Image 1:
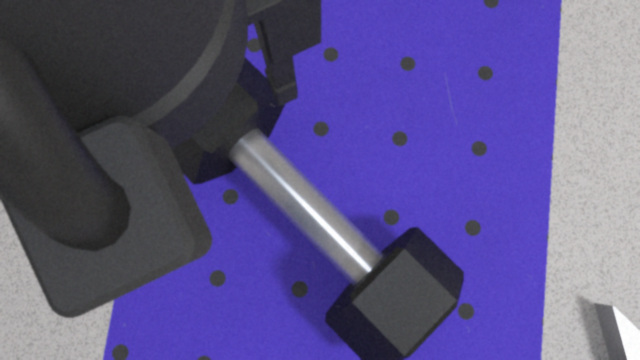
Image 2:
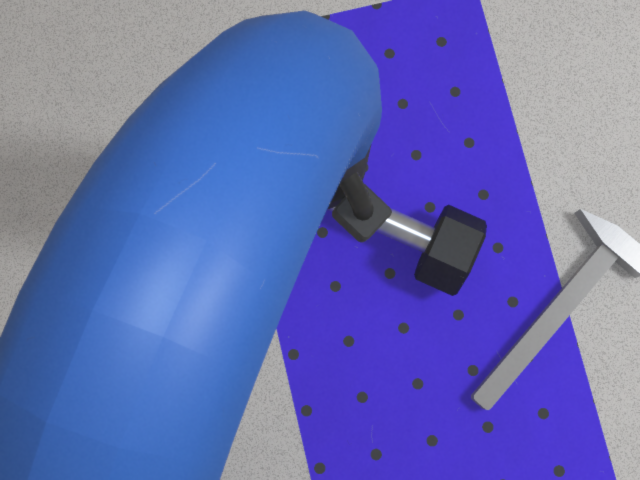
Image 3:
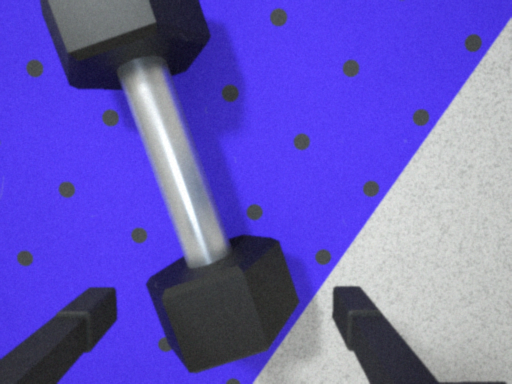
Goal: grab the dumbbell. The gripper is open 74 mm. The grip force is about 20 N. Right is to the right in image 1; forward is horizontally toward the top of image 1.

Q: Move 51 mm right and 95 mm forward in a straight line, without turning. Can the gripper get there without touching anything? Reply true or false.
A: true
